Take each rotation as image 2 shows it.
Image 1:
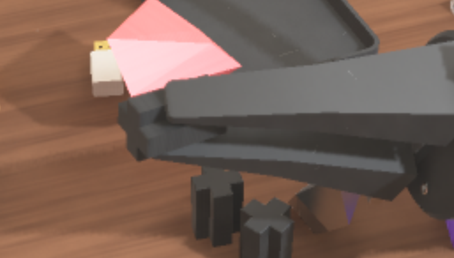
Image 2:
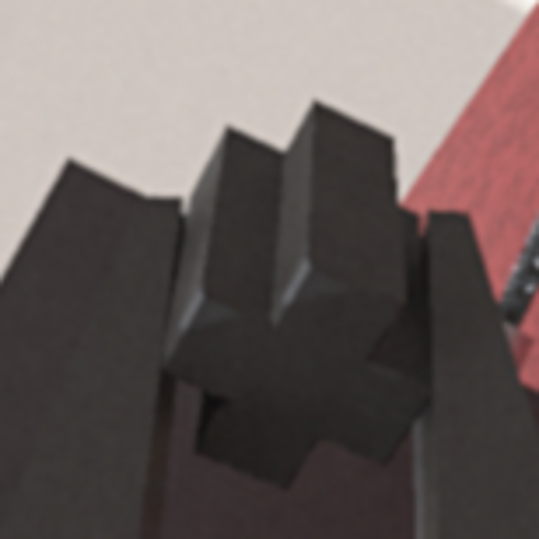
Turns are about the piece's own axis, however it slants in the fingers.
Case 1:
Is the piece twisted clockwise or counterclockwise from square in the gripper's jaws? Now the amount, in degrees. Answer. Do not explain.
Clockwise, 24 degrees
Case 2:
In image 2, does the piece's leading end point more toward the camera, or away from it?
Away
